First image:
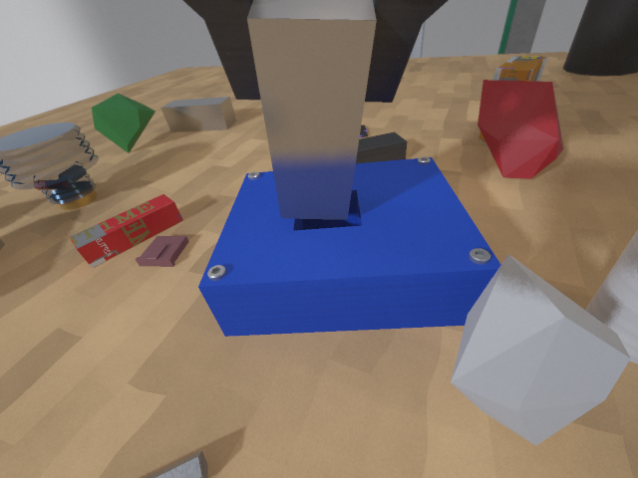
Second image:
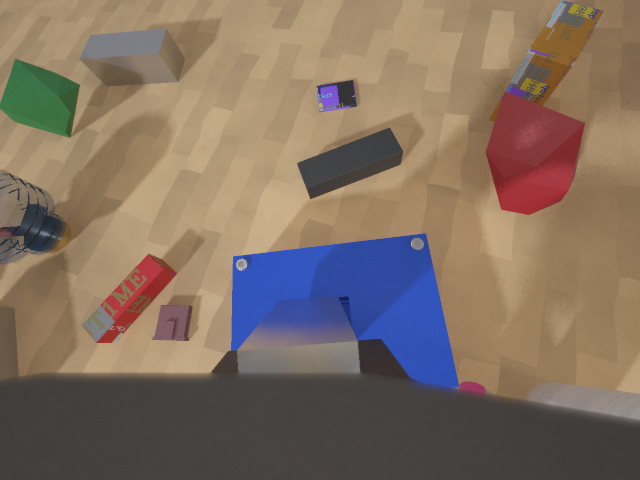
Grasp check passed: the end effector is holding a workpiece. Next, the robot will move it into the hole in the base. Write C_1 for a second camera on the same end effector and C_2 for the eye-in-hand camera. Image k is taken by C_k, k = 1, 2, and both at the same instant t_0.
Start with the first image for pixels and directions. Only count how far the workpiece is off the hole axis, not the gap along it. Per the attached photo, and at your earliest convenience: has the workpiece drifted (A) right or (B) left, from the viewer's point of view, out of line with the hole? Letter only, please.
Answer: B
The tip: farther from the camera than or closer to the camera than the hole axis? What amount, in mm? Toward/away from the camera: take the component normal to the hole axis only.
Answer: 1 mm farther
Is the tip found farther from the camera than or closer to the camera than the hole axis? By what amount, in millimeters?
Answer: 1 mm farther
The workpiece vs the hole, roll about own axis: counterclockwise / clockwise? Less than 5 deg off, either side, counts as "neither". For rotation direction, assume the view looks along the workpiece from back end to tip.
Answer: neither
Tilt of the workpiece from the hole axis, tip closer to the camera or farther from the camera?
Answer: farther
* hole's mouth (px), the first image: [327, 208]
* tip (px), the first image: [315, 194]
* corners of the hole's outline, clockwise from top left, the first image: [297, 194], [356, 189], [362, 225], [293, 230]
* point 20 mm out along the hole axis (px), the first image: [322, 167]
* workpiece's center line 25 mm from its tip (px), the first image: [314, 147]
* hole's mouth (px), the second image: [322, 328]
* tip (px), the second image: [310, 327]
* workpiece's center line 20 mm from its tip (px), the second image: [308, 340]
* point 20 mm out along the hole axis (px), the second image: [316, 326]
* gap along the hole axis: 8 mm
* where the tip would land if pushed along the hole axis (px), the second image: [312, 328]
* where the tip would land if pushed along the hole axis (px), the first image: [317, 208]
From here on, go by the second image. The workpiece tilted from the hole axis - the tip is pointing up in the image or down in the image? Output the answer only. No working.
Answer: up
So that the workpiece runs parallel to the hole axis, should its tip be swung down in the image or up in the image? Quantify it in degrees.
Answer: 17 deg down
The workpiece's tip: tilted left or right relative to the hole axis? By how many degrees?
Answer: 8 deg left
